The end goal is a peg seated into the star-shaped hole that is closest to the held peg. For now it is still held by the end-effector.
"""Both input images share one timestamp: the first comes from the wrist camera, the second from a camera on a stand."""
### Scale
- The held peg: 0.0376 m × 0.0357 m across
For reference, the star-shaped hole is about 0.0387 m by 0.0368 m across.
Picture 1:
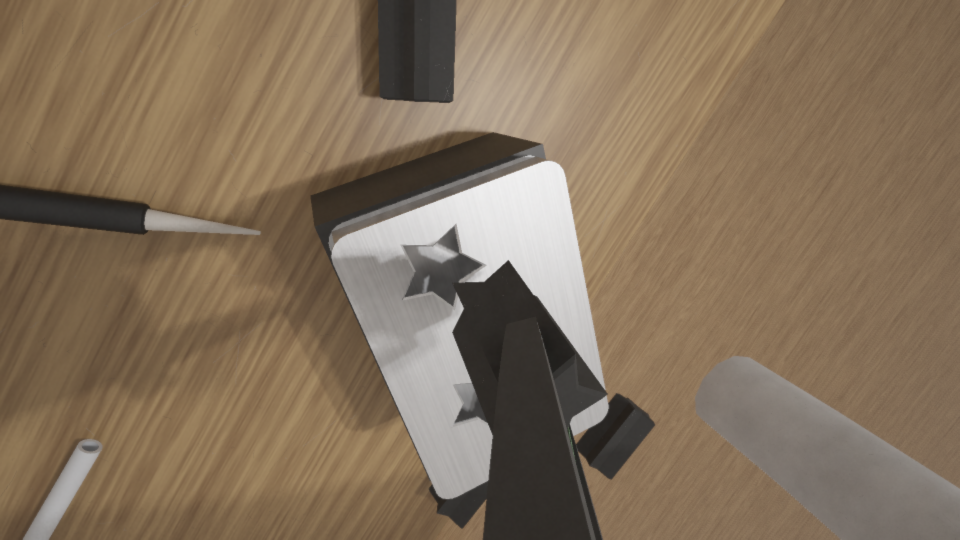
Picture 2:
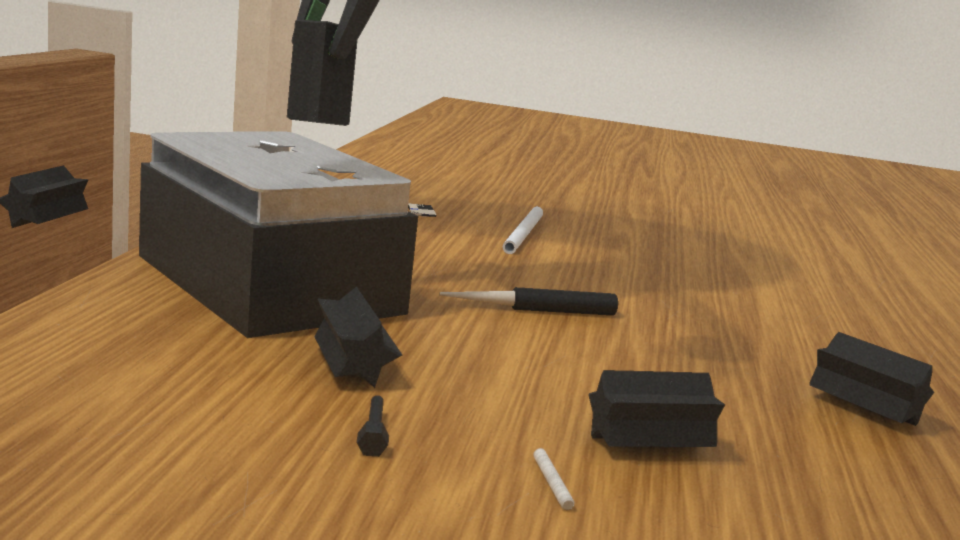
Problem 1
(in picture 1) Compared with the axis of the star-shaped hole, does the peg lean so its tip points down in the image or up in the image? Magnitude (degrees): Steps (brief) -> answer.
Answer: Tip at (490,301)
10 mm back along its center line: (498,315)
If it were straight, that would be at (499,311)
The difference has a component of 3.5 px down in the image
At about 2.36 px/mm, that's 3.5 / 2.36 = 1.5 mm
Its back end leans asin(1.5 / 10) = 9° that way, so its tip points up in the image
So: up, 9 degrees
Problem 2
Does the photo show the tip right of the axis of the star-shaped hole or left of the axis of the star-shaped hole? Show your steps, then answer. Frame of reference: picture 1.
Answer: Tip at (490,301), star-shaped hole at (440,269)
Gap along the axis ≈ 30.4 mm
Pushed straight in, it lands at (466,274)
Its miss has a component of 25.3 px right
Scale that way ≈ 2.15 px/mm
Offset = 25.3 / 2.15 = 11.8 mm
So: right
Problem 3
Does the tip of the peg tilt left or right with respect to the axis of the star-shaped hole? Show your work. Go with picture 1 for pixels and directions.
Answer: Tip at (490,301)
10 mm back along its center line: (498,315)
If it were straight, that would be at (499,311)
The difference has a component of 1.4 px left
At about 2.47 px/mm, that's 1.4 / 2.47 = 0.6 mm
Its back end leans asin(0.6 / 10) = 3° that way, so its tip points right
So: right
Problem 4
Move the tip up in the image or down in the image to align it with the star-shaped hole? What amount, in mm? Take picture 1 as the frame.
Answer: up, 4.0 mm
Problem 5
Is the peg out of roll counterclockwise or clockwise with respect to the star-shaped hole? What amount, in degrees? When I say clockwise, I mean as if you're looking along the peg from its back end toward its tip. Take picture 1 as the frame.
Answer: counterclockwise, 3 degrees
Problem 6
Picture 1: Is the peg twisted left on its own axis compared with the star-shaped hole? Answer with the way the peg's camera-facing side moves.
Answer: yes
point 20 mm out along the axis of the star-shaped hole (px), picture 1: (454,286)
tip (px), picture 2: (318,122)
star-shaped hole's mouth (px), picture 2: (335,173)
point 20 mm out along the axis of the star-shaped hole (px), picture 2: (337,141)
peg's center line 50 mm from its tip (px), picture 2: (325,39)
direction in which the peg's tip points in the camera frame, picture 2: [-0.11, 0.98, 0.13]
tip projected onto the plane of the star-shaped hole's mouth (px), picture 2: (314,171)
